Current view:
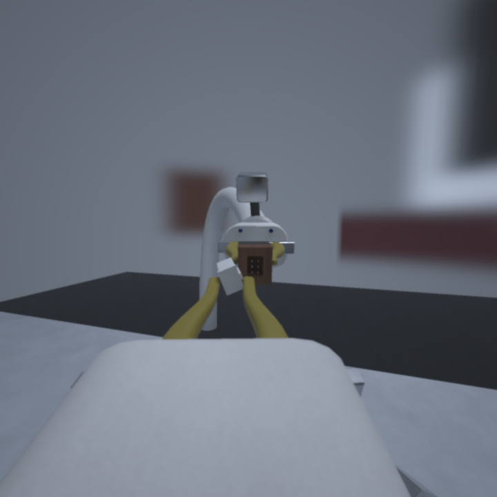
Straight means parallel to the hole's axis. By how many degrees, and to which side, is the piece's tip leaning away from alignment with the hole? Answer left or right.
10 degrees, left
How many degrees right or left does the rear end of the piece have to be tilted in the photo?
10° left.
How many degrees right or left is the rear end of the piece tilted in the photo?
10° right.
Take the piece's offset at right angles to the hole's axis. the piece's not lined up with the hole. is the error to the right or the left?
to the left
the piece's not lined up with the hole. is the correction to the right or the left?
to the right
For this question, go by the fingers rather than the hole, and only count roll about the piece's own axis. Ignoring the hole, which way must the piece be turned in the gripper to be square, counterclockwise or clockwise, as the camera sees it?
It must be turned clockwise in the gripper.
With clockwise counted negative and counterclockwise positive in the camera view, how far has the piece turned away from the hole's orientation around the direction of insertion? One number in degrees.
+20°
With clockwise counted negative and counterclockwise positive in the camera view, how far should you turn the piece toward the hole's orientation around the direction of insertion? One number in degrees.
-20°
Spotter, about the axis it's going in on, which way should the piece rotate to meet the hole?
Clockwise
